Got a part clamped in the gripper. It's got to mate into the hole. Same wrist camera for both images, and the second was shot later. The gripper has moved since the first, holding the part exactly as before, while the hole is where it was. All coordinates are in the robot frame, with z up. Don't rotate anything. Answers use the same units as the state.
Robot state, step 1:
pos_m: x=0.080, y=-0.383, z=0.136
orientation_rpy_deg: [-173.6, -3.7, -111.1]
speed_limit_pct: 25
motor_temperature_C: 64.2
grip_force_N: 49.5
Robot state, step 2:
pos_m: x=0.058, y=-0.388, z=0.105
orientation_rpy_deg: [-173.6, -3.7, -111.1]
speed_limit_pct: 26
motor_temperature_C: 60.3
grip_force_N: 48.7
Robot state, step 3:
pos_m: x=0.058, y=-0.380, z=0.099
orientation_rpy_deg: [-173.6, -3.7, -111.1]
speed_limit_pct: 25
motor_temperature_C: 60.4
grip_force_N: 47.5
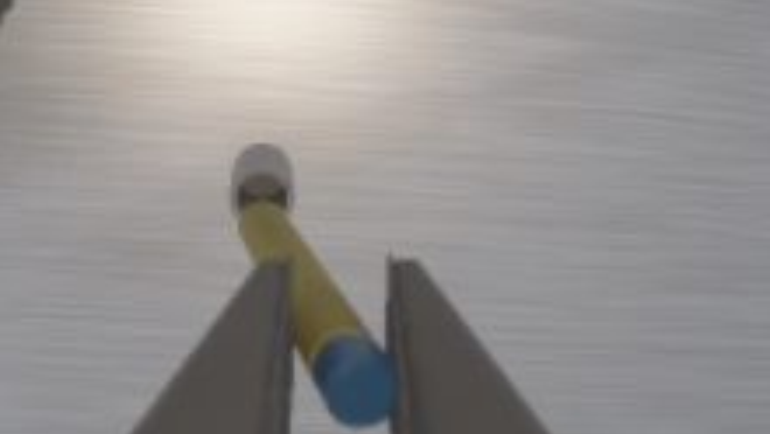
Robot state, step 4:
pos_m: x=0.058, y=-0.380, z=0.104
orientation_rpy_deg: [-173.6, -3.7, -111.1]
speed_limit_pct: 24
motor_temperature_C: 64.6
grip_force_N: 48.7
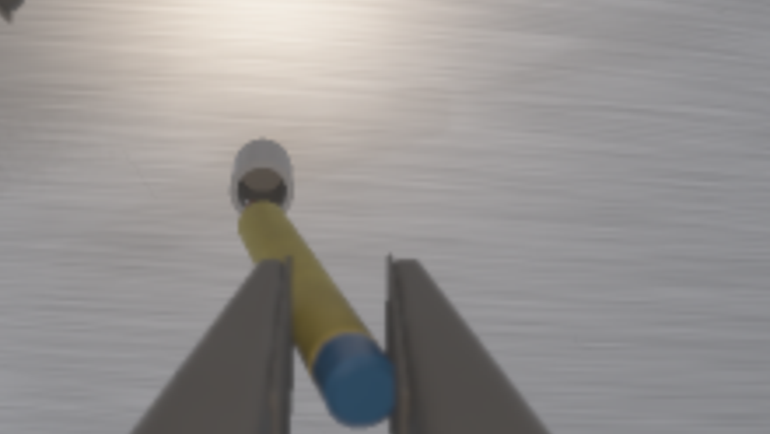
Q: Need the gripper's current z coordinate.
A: 0.104 m
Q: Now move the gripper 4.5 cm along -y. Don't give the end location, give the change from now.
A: x=0.000, y=-0.045, z=0.000
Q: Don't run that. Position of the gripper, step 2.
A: x=0.058, y=-0.388, z=0.105
